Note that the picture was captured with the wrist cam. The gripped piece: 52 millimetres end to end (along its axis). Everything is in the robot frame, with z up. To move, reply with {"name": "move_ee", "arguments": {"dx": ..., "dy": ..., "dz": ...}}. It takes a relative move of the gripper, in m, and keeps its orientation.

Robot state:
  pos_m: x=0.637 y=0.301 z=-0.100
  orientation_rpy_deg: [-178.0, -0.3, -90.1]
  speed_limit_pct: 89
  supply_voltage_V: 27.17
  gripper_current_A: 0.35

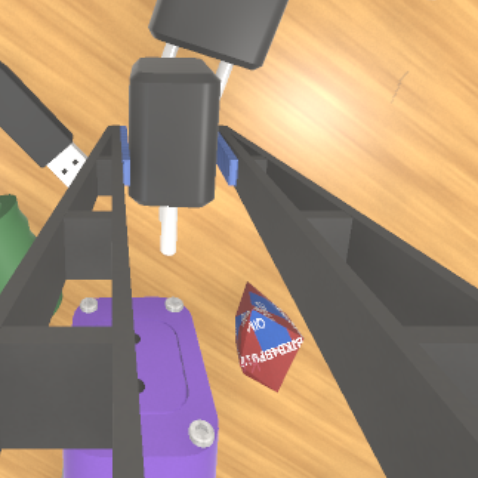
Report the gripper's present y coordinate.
0.301
